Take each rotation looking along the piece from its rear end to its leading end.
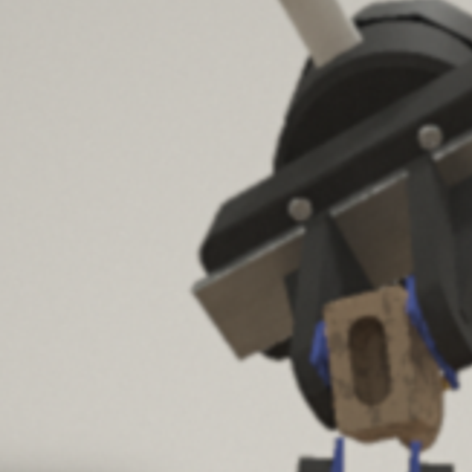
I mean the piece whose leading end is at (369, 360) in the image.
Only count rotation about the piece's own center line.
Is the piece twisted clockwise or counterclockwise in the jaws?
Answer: counterclockwise
